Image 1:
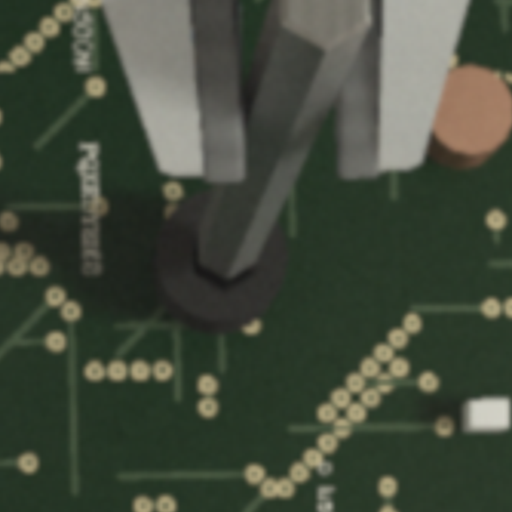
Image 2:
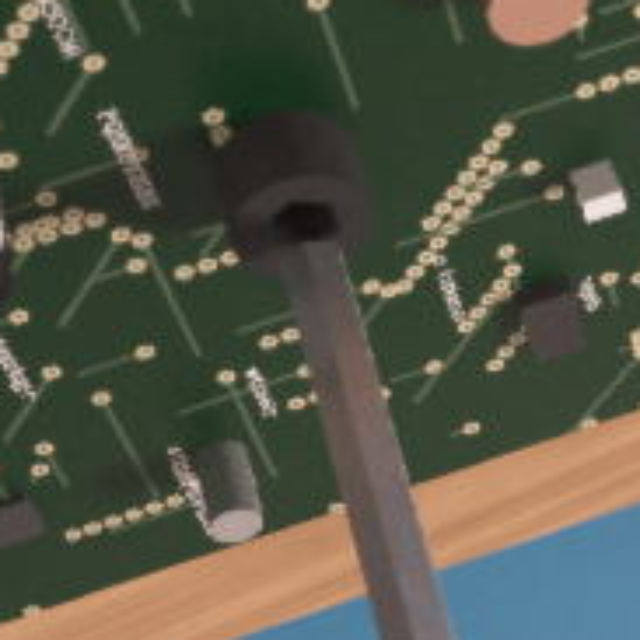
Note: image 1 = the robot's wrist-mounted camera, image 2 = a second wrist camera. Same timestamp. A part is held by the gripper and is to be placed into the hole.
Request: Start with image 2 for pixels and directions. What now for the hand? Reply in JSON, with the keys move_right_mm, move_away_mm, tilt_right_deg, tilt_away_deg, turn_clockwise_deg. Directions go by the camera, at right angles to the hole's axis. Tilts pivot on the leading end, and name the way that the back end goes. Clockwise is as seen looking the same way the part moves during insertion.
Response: {"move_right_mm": -0.1, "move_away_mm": 0.0, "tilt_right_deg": 0, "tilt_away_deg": 0, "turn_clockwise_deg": 0}
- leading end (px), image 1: (226, 247)
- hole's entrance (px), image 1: (222, 255)
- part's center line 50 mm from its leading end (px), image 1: (289, 90)
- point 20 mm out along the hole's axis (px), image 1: (241, 206)
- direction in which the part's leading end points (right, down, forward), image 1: [-0.11, 0.04, 0.99]
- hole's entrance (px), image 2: (301, 228)
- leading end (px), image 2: (311, 259)
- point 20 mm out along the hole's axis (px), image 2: (356, 426)
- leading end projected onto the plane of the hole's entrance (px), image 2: (302, 227)
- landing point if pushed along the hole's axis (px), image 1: (223, 255)
